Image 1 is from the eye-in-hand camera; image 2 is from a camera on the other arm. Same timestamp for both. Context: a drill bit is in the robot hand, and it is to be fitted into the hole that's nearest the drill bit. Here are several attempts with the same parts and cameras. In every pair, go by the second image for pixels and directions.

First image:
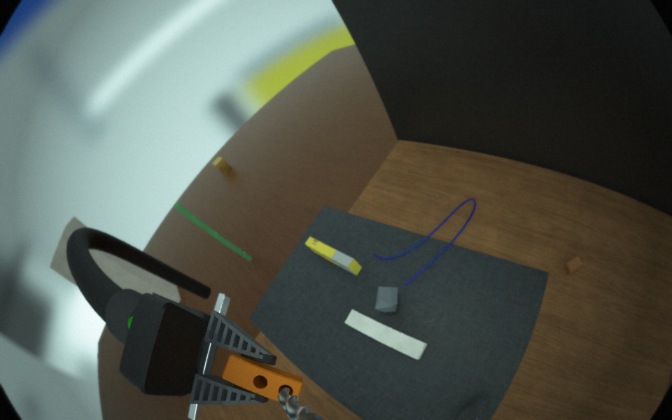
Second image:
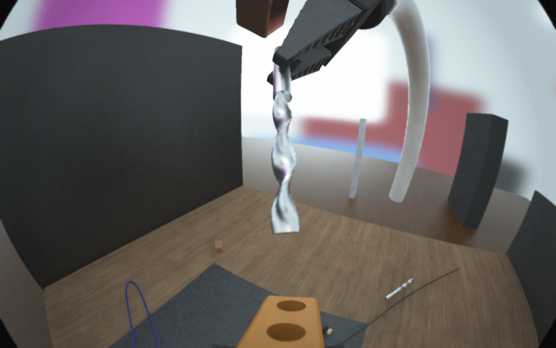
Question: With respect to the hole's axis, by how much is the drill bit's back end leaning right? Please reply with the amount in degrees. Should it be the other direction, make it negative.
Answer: -3

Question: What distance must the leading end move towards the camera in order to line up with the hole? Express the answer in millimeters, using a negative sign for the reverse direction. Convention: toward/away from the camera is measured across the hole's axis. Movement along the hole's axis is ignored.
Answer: -0.3

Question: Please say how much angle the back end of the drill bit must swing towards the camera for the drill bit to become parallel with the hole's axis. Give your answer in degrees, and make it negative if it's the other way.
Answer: 12
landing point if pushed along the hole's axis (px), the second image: x=282, y=305
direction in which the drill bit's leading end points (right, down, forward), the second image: [0.00, 0.90, -0.44]

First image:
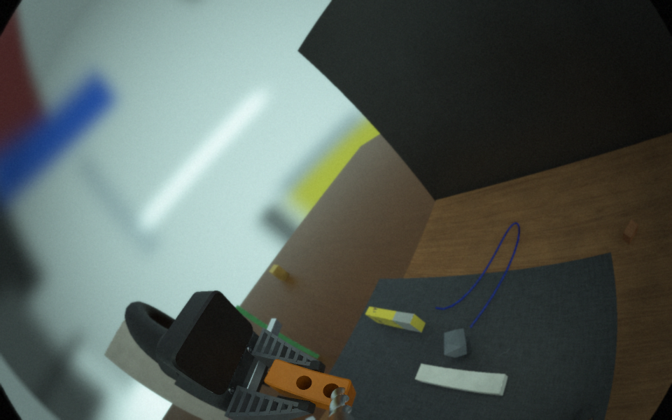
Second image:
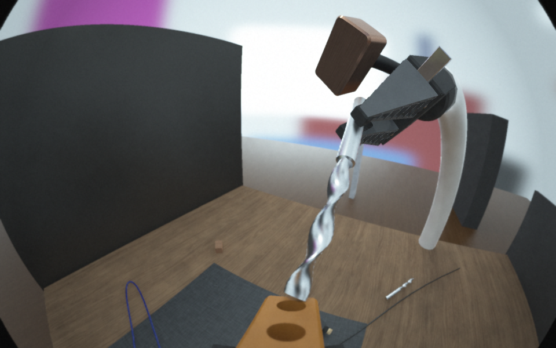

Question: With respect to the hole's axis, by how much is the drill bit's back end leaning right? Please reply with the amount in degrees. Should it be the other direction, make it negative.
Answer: 21

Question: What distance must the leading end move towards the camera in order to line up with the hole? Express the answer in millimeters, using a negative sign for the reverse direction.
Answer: 4.8

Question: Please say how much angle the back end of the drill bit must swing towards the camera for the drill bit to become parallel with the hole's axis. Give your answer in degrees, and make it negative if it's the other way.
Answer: 16
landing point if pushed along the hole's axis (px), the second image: x=294, y=299
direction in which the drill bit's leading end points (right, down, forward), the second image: [-0.41, 0.80, -0.43]
